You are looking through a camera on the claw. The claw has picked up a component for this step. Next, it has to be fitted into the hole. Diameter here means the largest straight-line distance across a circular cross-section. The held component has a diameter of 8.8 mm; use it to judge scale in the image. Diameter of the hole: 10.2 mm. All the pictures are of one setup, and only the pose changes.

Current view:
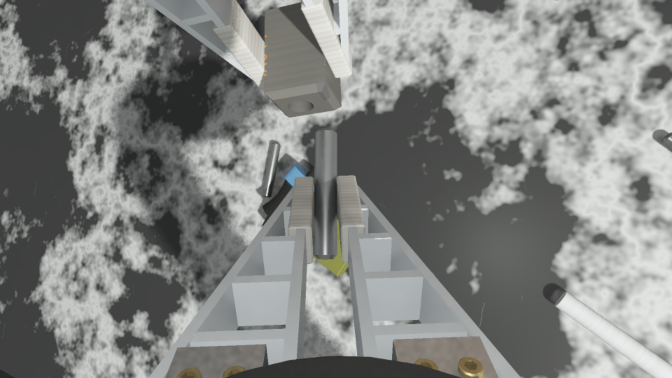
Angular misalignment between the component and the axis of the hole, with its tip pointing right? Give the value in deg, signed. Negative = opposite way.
+2

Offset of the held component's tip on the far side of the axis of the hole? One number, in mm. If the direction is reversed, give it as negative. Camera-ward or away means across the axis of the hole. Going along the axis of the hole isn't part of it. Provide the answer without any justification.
+2.1

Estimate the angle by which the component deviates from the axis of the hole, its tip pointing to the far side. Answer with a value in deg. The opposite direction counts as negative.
-3

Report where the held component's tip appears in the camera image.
(325, 130)

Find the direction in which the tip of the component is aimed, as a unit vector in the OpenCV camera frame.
[0.00, -0.98, 0.21]

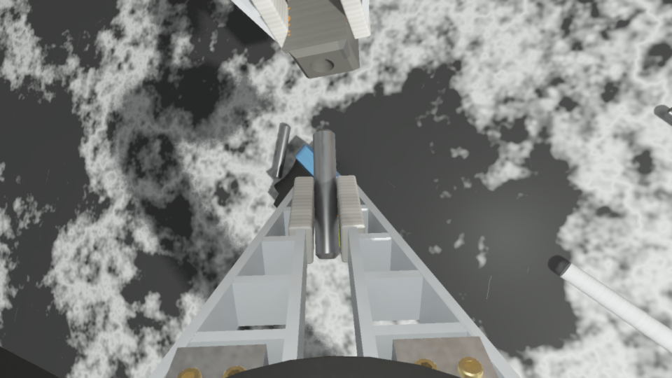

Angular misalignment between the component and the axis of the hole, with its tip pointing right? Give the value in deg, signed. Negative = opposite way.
0

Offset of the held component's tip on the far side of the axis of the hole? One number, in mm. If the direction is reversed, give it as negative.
0.0

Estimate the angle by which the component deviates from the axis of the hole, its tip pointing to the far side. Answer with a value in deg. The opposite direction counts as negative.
0

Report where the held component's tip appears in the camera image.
(323, 131)

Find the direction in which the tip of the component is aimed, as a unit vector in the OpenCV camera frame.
[-0.03, -0.96, 0.27]

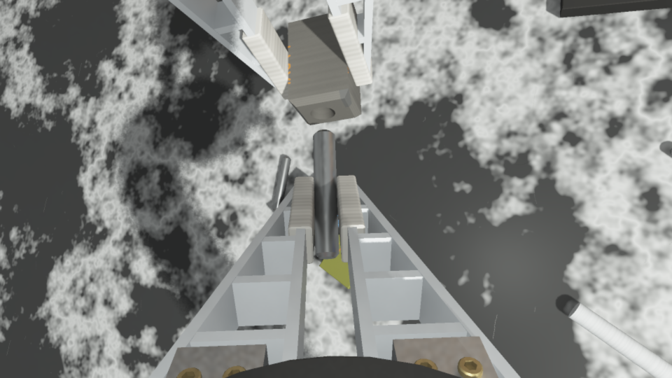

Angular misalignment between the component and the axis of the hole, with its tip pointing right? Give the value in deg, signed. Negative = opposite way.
0

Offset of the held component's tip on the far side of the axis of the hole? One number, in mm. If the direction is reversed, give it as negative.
-0.1

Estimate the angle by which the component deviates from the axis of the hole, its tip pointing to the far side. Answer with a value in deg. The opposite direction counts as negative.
0

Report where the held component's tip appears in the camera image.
(323, 132)

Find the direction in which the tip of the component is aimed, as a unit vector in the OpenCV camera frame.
[-0.03, -0.95, 0.31]

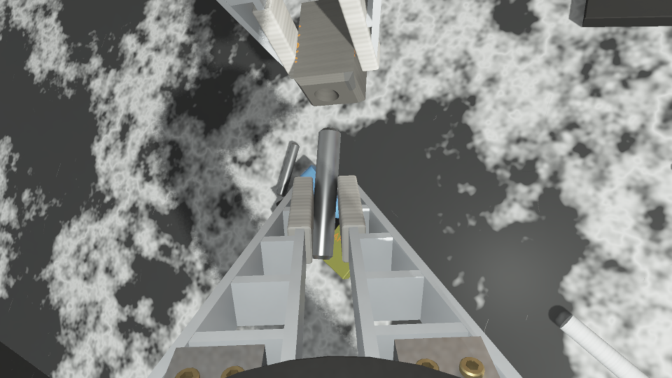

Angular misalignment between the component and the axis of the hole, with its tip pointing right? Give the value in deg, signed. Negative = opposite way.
0

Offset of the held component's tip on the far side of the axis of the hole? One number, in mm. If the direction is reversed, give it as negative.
-3.1

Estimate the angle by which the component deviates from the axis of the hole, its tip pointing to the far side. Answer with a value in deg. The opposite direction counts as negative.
-9

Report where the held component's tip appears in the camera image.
(330, 129)

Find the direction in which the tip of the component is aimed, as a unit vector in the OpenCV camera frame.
[0.07, -0.99, 0.16]

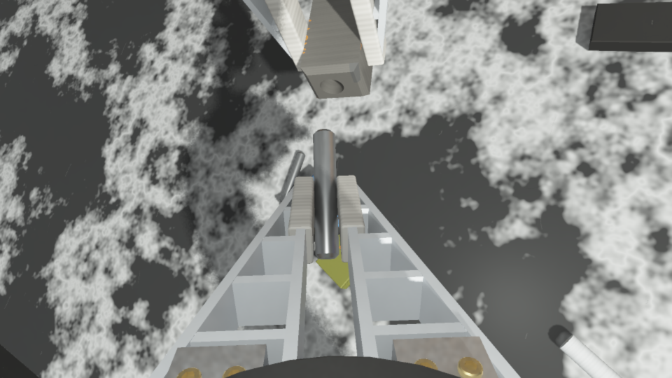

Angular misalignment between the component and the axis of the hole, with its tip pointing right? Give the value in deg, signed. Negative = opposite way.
-9

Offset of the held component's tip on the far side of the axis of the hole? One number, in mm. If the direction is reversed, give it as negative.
-1.4

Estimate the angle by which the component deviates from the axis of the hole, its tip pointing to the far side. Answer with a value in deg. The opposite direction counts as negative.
-5

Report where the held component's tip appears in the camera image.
(323, 131)

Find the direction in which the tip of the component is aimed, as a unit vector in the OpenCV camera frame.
[-0.03, -0.96, 0.27]

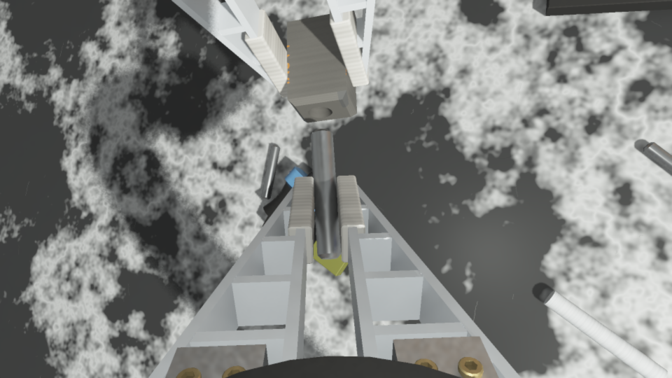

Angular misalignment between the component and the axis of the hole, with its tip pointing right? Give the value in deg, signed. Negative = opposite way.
-2

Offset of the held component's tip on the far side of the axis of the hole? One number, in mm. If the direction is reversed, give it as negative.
-6.9

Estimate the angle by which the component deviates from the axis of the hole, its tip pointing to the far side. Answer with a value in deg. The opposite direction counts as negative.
0

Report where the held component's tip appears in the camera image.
(321, 131)

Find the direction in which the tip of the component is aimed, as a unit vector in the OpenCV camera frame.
[-0.07, -0.96, 0.26]

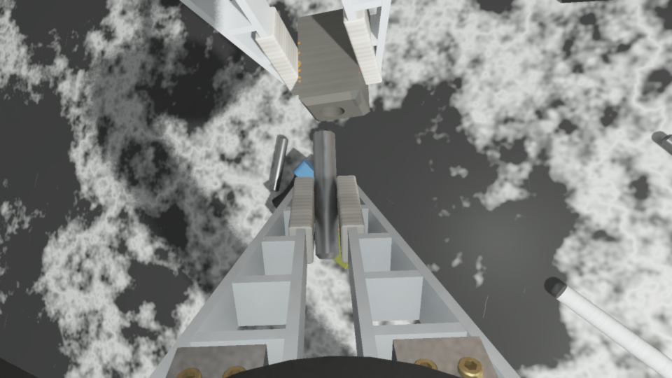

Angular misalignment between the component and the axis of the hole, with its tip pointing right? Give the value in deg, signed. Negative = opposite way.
0

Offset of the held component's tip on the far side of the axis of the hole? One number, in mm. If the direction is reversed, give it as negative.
-2.9

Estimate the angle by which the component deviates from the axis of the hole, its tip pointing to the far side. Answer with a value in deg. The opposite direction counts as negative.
+2

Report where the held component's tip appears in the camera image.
(323, 131)

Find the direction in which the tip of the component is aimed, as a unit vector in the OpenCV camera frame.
[-0.03, -0.96, 0.27]

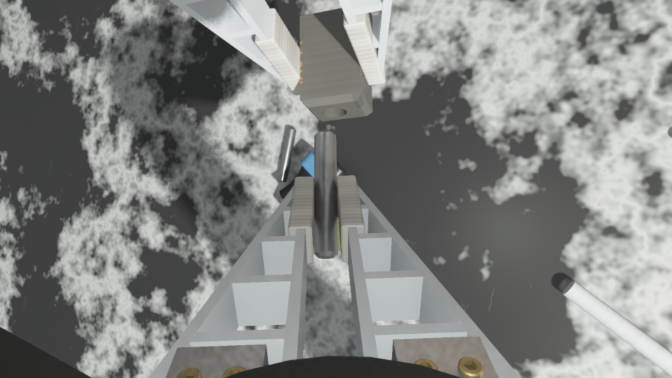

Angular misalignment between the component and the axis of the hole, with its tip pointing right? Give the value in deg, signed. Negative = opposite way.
0

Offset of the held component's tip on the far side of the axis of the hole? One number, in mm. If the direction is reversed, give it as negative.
-0.1

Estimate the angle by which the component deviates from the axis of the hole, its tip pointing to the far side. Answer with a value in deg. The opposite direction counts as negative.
+8

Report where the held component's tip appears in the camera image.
(325, 133)

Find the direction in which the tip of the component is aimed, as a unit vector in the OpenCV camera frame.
[-0.02, -0.94, 0.34]
